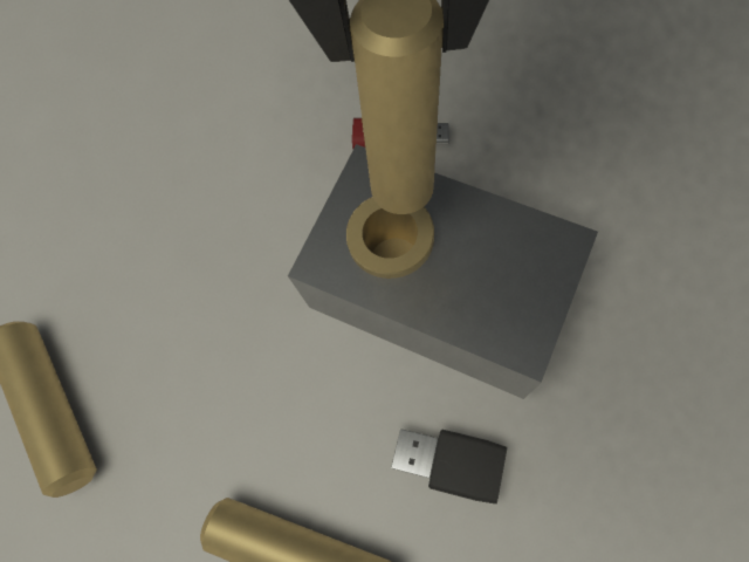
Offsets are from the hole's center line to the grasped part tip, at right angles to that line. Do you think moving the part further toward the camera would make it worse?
No
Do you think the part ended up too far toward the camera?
No
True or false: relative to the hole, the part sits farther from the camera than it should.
True
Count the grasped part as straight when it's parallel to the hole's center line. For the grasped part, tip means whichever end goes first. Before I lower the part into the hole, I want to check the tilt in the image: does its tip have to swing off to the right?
Yes
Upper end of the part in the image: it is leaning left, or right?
right
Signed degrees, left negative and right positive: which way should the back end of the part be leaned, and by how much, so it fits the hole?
-2°
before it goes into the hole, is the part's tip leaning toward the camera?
yes
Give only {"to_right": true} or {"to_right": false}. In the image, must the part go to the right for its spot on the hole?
{"to_right": false}
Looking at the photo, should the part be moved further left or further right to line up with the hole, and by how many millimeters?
Further left, 4.9 mm
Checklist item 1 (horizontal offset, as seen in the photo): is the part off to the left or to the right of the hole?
Right
